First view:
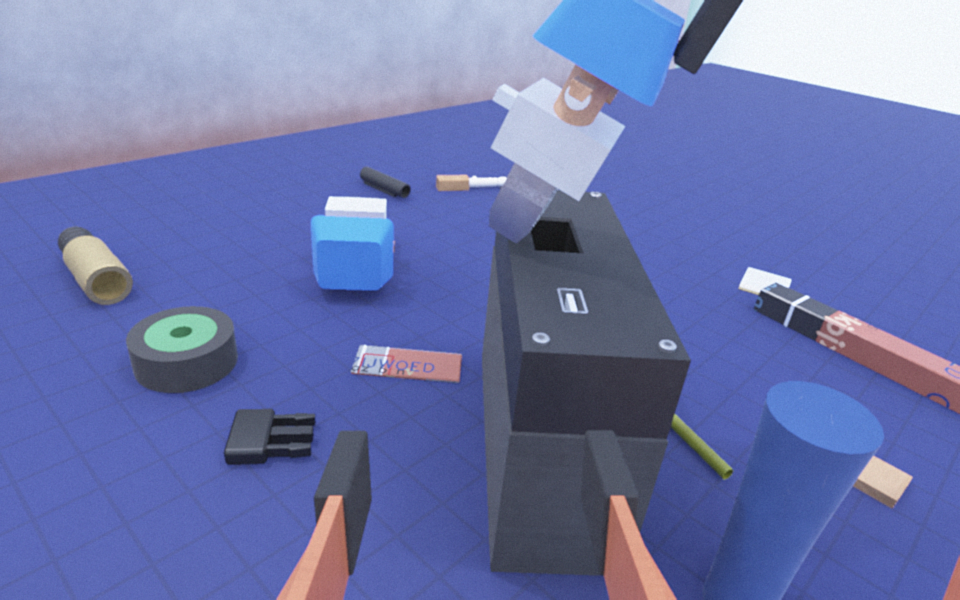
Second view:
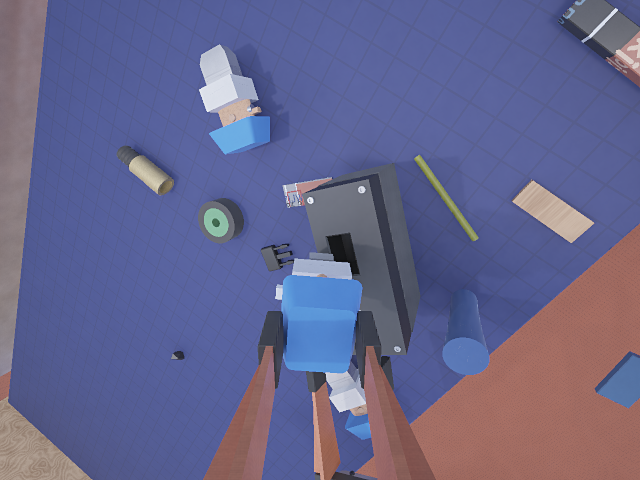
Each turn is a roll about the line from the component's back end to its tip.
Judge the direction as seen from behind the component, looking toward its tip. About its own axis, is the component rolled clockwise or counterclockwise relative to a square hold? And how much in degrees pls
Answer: clockwise, 5°
